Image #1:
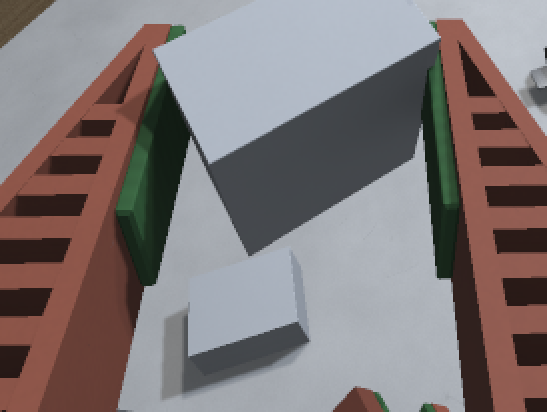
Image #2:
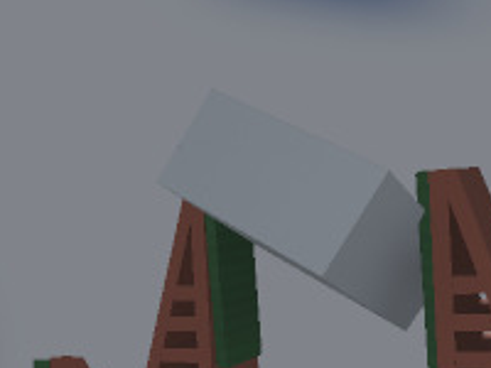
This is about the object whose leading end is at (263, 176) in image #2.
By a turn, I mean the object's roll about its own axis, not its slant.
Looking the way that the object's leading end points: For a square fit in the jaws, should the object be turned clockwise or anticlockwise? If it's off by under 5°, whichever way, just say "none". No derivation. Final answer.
Clockwise
